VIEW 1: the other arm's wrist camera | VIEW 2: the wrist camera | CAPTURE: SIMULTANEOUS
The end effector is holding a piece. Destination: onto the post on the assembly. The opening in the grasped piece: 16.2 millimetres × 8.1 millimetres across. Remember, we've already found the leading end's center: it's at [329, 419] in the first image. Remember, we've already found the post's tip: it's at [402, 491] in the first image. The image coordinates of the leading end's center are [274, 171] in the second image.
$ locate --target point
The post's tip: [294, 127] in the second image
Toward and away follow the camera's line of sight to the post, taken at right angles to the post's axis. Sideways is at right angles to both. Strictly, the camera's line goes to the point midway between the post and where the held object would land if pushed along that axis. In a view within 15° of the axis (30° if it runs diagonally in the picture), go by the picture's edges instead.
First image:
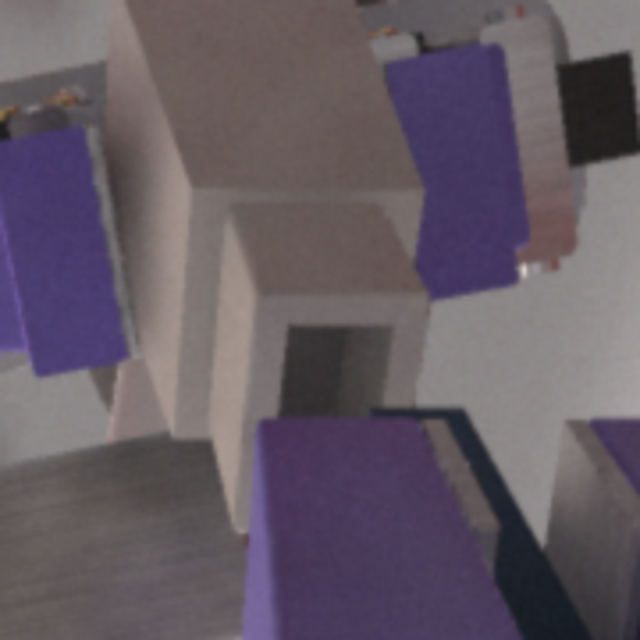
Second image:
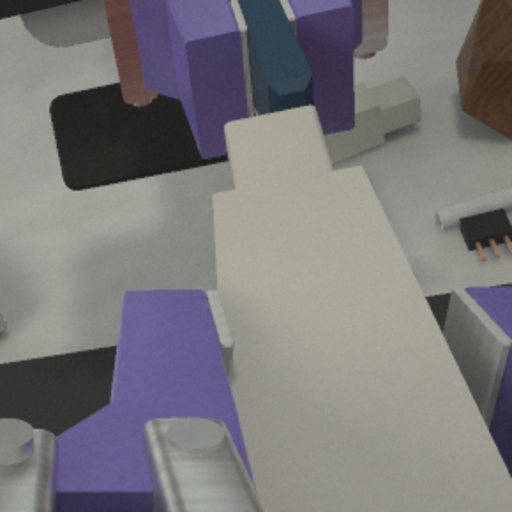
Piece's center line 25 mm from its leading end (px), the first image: [281, 285]

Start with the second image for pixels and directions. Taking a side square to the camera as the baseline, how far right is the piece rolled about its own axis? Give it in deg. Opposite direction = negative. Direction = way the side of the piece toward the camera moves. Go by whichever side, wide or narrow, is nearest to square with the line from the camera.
+6
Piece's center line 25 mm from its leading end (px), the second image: [299, 281]
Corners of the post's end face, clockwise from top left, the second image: [279, 95], [304, 90], [308, 157], [284, 162]
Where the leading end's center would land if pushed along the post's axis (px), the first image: [344, 459]
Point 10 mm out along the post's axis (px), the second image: [306, 159]

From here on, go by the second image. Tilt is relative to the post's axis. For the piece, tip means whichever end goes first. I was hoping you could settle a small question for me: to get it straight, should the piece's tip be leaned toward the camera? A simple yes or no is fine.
No
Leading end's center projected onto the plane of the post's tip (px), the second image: [266, 147]

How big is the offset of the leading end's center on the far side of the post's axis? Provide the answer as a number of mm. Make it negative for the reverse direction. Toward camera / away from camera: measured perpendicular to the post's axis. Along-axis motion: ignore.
+1.6

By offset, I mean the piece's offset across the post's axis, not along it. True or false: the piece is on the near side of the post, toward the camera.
False

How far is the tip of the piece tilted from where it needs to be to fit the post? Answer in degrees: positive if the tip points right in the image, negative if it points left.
+3°

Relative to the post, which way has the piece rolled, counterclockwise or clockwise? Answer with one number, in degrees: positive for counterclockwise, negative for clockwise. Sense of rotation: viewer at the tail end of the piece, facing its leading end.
+1
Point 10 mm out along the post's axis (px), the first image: [378, 437]

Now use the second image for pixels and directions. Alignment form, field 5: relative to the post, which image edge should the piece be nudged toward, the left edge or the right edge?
Right edge

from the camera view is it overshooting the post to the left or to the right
to the left

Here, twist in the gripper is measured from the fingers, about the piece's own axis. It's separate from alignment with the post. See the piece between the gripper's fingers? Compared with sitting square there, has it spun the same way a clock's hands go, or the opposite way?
It has spun the opposite way to a clock's hands, by 13°.
